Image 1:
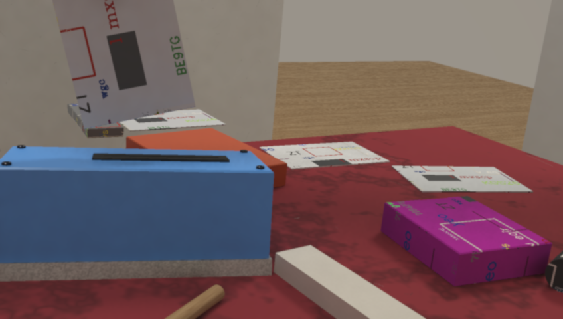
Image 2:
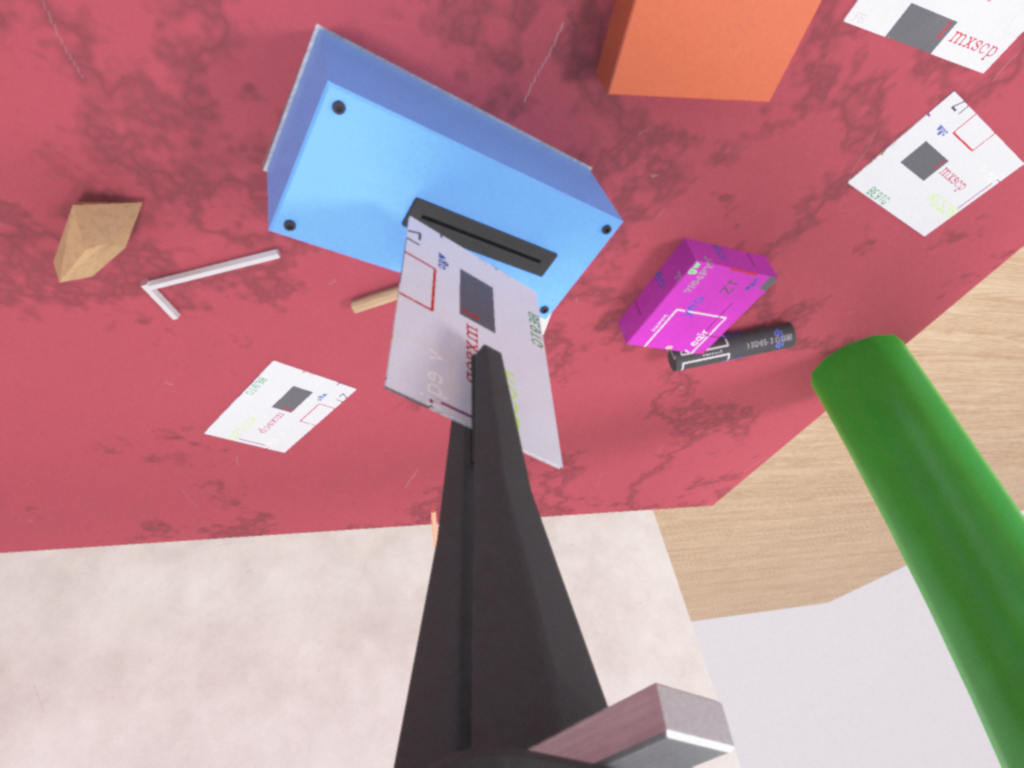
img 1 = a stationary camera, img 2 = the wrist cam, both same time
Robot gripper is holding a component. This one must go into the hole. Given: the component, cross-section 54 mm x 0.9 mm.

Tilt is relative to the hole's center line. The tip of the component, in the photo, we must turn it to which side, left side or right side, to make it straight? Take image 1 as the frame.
left

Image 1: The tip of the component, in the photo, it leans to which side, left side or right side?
right

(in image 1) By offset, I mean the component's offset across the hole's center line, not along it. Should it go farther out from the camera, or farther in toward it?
Farther in toward the camera, 2 mm.

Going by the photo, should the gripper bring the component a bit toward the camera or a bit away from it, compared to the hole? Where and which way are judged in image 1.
A bit toward the camera, 2 mm.

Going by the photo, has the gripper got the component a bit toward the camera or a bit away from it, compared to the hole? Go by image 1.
A bit away from the camera, 2 mm.

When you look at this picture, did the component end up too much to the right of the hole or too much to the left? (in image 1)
left

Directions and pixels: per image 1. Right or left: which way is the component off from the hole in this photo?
It's off to the left.

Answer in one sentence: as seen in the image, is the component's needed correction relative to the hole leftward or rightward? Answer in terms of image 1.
Its needed correction is rightward.
